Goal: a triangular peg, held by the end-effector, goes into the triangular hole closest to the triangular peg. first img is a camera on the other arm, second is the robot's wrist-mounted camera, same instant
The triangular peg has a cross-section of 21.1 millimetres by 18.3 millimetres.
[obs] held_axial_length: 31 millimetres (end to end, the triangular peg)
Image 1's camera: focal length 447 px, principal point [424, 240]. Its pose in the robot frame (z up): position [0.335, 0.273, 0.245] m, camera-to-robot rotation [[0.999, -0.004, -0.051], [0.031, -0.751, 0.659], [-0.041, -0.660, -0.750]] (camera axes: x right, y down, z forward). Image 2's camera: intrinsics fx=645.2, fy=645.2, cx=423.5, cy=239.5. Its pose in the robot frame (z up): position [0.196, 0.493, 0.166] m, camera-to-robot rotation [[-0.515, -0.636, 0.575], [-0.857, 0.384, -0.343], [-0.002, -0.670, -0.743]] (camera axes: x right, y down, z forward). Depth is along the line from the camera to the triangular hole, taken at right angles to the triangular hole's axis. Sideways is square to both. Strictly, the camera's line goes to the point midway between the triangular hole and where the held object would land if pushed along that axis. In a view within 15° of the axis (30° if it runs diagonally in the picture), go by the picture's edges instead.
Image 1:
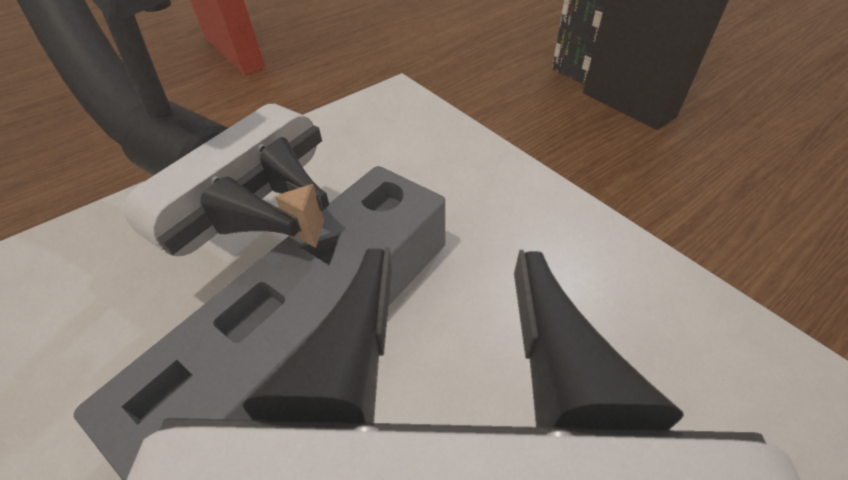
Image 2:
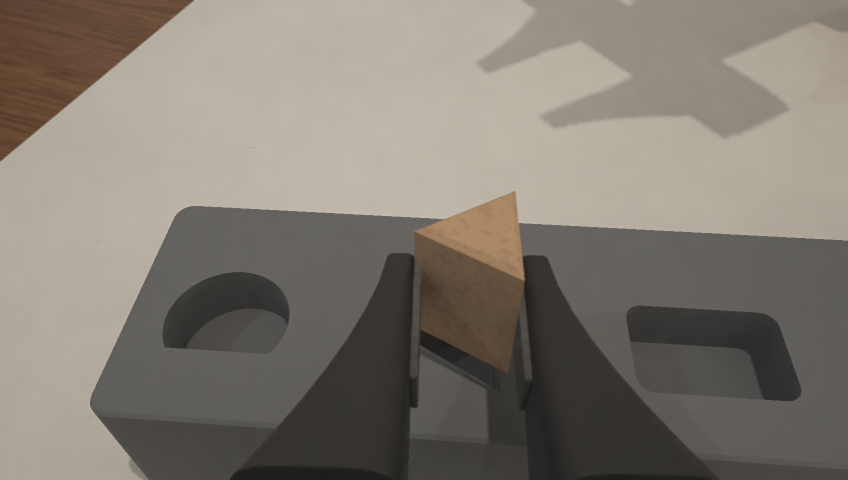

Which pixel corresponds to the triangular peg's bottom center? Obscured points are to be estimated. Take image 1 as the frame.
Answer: [310, 234]
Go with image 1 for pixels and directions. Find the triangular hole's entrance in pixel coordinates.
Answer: [322, 247]
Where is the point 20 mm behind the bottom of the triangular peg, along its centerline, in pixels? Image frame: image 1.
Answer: [301, 210]
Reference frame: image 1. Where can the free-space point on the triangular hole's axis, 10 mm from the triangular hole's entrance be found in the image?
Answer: [319, 236]
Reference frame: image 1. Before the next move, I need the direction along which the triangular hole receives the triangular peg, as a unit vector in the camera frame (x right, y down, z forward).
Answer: [0.04, 0.66, 0.75]
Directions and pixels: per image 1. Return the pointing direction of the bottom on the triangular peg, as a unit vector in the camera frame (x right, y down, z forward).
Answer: [0.04, 0.66, 0.75]
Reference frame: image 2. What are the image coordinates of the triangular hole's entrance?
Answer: [463, 335]
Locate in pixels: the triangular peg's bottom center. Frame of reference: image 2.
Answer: [474, 330]
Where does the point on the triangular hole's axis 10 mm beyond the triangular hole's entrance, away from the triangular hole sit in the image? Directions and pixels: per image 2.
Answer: [465, 308]
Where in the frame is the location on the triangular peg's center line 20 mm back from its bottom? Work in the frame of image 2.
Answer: [480, 269]
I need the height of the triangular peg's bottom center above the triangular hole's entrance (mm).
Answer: 9.8
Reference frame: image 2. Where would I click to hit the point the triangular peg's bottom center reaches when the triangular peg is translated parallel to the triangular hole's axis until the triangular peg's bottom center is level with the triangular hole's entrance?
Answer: [472, 356]
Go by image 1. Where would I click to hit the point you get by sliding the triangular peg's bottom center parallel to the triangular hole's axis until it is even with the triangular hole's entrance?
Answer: [314, 245]
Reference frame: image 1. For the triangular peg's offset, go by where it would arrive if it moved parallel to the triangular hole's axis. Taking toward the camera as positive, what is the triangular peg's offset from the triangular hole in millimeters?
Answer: -3.5 mm
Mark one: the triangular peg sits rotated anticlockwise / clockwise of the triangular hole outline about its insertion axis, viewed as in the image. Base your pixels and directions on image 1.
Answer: anticlockwise
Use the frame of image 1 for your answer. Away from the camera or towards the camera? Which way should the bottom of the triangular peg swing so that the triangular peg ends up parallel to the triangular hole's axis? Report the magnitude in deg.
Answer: 0 degrees
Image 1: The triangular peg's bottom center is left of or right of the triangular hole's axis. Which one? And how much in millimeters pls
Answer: 4.5 mm left
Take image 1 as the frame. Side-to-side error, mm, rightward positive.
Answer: -4.5 mm
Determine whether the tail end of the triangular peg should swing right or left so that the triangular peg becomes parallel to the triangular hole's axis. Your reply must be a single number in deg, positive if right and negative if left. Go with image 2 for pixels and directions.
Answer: 0
